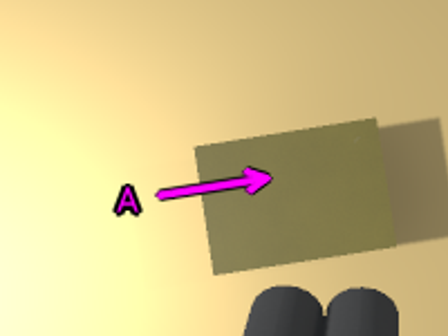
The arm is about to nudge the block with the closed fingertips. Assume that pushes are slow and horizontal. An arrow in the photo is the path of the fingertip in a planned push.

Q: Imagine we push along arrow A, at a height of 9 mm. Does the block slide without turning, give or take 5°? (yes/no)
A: no

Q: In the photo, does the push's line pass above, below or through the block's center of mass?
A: Above it

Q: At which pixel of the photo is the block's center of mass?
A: [299, 198]

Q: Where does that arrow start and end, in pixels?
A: From [160, 195] to [266, 178]
